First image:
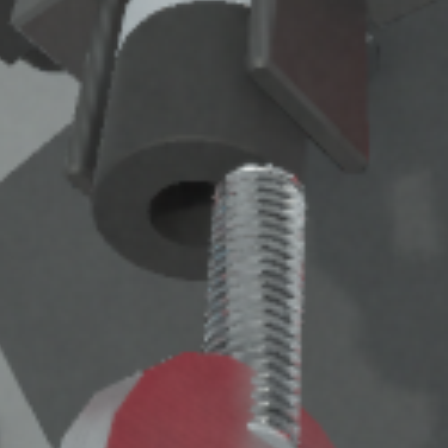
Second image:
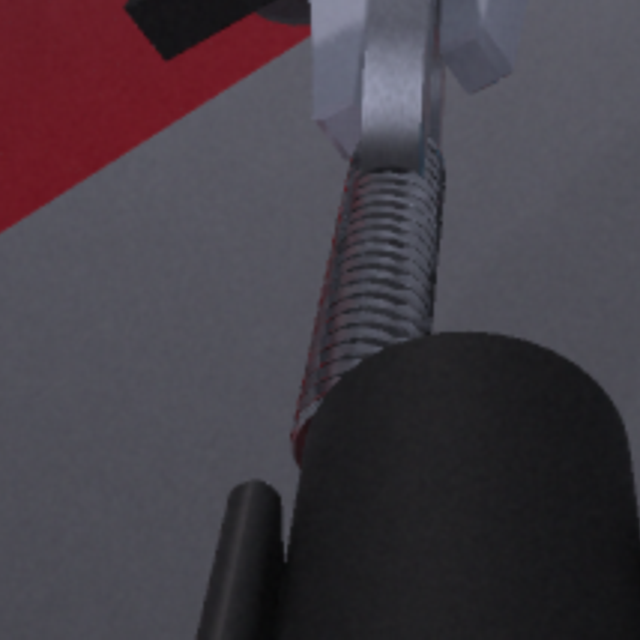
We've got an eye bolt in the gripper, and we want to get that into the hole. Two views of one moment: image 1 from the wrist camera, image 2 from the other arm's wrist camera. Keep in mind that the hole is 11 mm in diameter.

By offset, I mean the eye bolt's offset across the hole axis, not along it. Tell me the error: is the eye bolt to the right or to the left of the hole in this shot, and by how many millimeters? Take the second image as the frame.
To the left, 8.3 millimeters
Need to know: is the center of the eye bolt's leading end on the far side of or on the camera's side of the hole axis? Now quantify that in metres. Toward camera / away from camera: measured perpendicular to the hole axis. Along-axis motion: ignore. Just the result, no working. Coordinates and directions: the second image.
0.0011 m to the far side
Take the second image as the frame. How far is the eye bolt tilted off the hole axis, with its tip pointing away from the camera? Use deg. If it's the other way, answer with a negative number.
-2
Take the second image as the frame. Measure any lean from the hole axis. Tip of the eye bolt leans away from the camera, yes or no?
No
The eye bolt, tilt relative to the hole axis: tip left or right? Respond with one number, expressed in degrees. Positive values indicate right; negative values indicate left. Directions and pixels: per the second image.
-1
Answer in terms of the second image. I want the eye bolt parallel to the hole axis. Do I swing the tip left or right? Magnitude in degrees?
1 deg right
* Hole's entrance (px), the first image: (197, 214)
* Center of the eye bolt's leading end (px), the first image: (260, 193)
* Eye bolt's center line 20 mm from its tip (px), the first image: (252, 340)
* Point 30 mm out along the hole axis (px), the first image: (177, 436)
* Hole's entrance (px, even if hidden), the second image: (467, 457)
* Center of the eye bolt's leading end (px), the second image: (354, 452)
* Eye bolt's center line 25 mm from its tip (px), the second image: (389, 220)
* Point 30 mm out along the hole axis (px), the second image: (472, 180)
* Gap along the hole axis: 0.0009 m
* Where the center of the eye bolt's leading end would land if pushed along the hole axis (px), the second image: (353, 463)
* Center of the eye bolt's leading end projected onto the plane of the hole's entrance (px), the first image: (260, 187)
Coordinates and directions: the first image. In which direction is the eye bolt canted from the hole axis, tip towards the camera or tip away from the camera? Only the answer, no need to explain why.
Towards
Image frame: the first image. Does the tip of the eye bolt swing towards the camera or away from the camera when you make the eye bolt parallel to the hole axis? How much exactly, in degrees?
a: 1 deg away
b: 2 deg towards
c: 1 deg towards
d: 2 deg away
d
